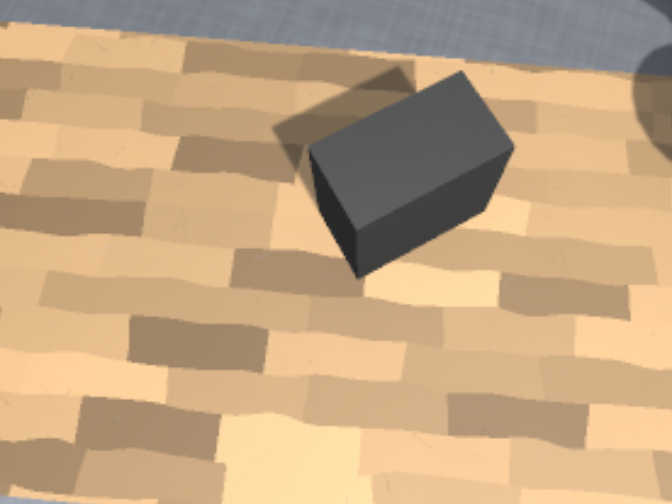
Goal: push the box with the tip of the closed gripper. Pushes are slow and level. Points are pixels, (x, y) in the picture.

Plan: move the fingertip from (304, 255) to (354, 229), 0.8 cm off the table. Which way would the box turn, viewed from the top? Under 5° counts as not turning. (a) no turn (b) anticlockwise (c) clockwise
a
